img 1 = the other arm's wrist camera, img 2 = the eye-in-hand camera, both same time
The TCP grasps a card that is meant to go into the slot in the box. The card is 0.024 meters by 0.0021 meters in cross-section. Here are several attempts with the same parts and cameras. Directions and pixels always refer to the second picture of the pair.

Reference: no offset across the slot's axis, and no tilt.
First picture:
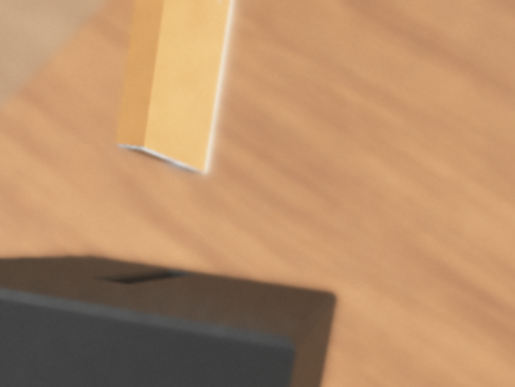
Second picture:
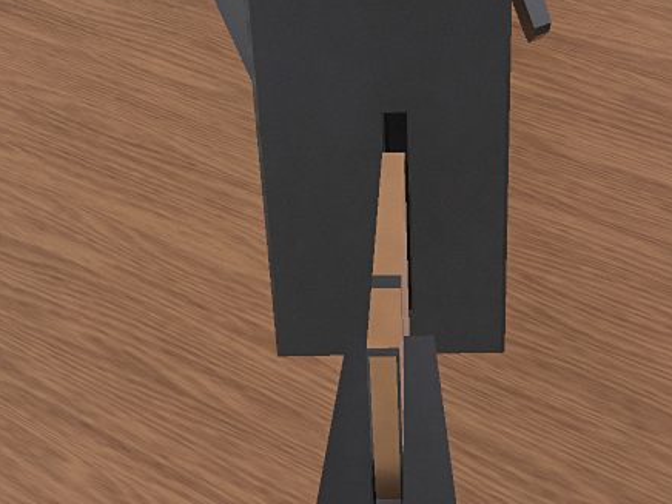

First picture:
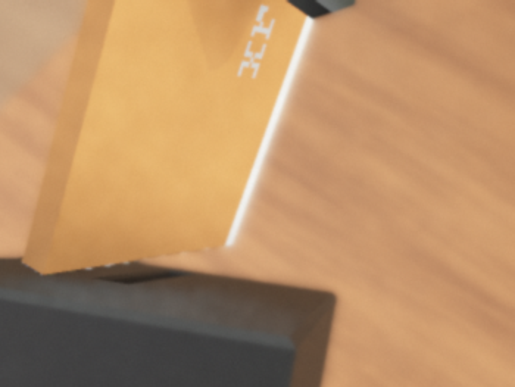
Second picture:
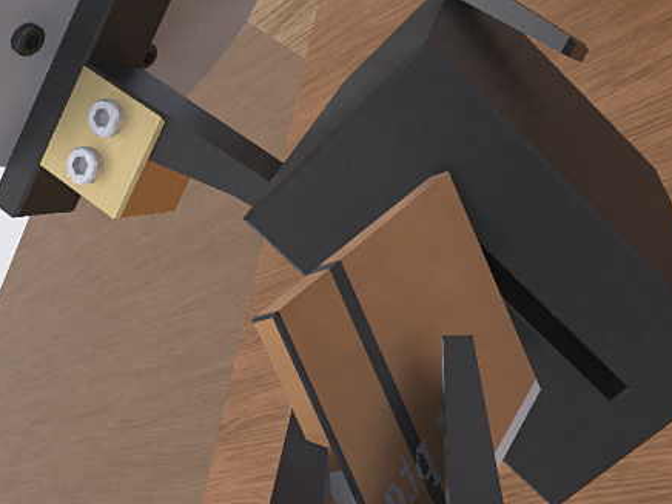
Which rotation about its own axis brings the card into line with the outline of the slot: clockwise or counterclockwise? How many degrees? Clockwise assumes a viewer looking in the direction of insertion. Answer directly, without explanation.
20 degrees counterclockwise

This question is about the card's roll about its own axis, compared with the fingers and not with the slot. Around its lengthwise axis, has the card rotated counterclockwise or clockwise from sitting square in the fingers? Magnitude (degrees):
24 degrees counterclockwise
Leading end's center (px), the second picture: x=486, y=283
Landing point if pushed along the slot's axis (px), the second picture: x=486, y=274

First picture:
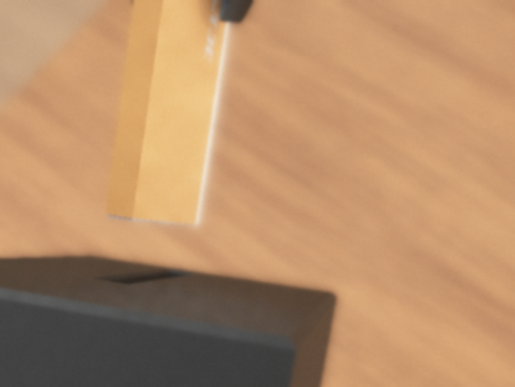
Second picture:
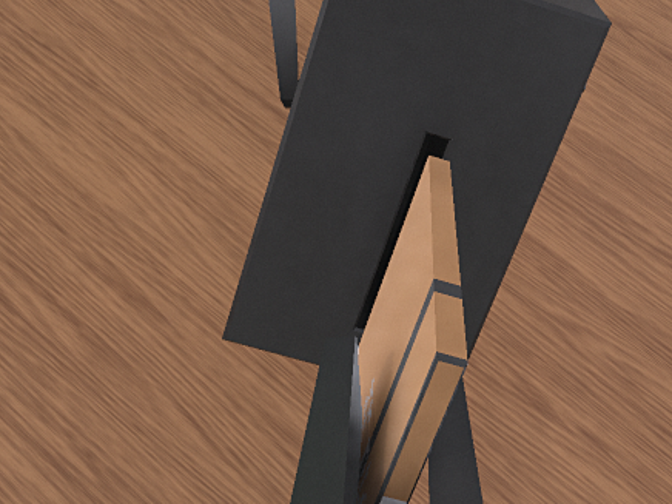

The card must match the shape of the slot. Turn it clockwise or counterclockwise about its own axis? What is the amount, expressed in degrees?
0 degrees

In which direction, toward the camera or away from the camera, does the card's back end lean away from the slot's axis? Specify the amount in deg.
0 degrees

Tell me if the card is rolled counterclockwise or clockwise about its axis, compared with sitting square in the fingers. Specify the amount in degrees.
20 degrees clockwise
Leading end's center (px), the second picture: x=400, y=261
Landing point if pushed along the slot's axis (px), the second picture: x=401, y=239

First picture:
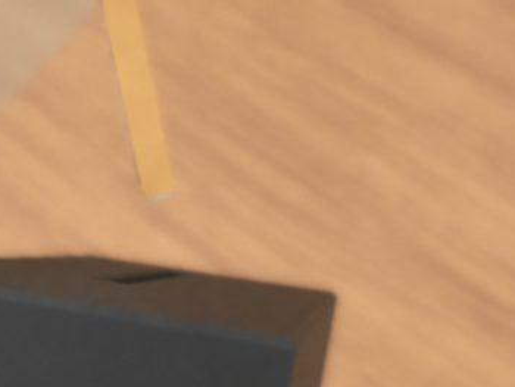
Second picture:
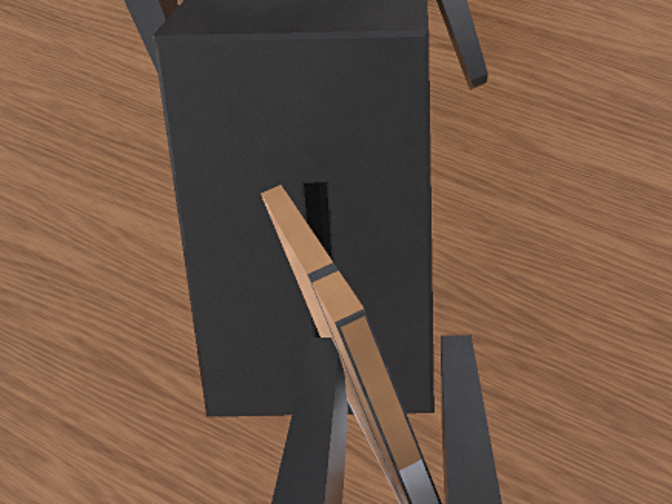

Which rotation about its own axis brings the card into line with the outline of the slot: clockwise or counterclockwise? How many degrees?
16 degrees clockwise

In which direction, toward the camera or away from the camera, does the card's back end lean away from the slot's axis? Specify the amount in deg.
14 degrees toward

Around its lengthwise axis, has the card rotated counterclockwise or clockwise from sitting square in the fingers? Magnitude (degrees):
18 degrees counterclockwise
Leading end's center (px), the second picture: x=313, y=293
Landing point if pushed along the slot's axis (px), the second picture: x=320, y=256

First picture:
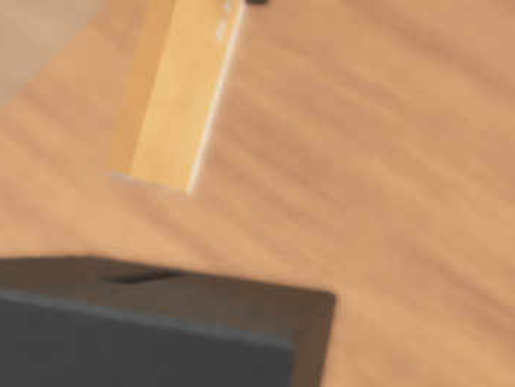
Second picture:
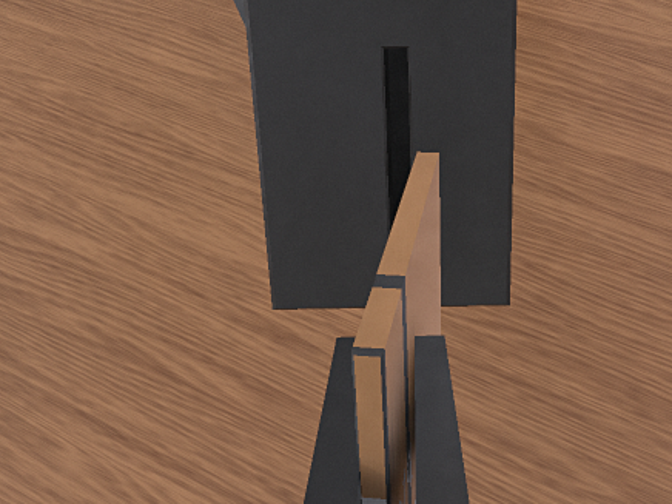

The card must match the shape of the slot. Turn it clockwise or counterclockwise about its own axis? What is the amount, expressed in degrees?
0 degrees

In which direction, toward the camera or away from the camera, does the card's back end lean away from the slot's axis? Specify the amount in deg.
0 degrees

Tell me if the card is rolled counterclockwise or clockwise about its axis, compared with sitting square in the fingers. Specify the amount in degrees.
0 degrees
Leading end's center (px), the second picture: x=430, y=261
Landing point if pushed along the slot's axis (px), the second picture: x=429, y=224

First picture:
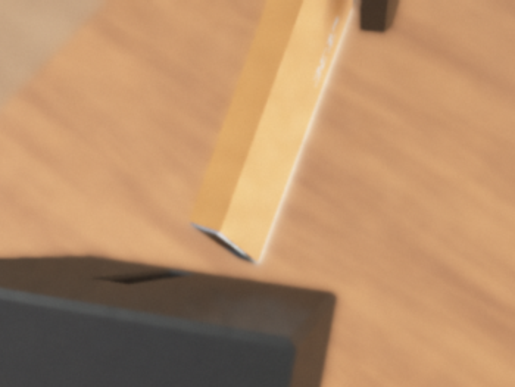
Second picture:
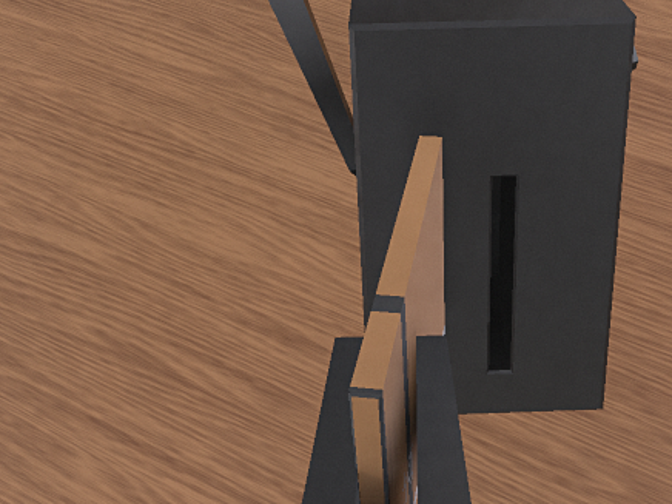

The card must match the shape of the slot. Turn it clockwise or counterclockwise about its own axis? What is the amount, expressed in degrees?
0 degrees

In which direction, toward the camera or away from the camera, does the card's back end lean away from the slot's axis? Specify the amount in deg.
5 degrees away

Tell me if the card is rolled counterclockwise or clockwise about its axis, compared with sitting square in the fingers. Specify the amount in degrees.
0 degrees
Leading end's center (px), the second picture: x=433, y=239
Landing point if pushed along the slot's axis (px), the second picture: x=431, y=222
